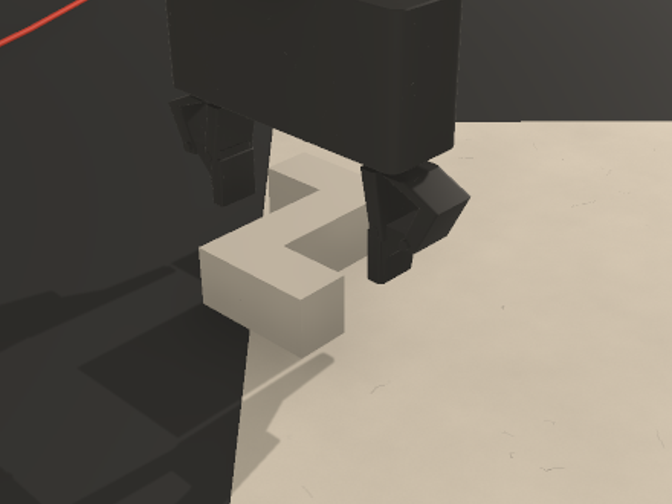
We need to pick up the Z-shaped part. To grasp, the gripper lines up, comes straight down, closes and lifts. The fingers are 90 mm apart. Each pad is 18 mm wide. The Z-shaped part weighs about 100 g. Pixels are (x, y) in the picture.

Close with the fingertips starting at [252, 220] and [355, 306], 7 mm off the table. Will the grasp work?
No
